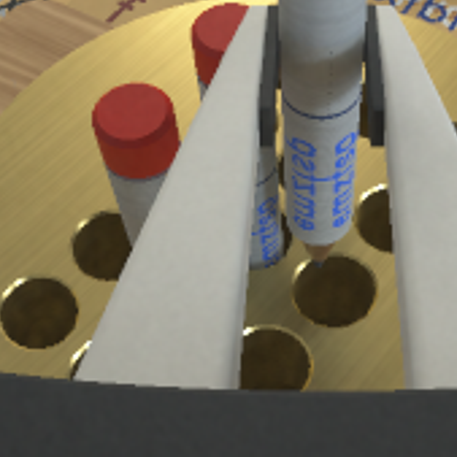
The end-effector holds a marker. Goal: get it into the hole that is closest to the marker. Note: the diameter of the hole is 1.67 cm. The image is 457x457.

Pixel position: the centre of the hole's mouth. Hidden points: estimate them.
(334, 289)
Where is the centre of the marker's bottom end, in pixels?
(318, 264)
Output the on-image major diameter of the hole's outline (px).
82
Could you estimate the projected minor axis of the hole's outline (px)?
72
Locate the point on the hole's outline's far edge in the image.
(334, 253)
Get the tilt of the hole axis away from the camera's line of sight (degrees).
26
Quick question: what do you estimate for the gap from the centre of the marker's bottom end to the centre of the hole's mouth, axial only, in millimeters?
0
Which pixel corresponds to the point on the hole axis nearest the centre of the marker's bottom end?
(334, 288)
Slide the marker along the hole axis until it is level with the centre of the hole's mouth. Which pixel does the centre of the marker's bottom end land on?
(318, 265)
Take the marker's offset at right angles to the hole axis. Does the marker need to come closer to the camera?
Yes.
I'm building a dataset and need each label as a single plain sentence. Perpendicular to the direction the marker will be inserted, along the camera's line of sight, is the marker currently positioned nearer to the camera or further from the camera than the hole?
It is positioned further from the camera.
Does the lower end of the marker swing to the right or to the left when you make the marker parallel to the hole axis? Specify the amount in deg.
1 deg right
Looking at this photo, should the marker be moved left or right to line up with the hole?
It should be moved right.
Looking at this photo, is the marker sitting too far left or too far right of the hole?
It's sitting too far left.
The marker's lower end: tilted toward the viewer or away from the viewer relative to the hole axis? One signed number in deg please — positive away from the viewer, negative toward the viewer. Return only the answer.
+1
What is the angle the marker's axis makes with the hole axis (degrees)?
1
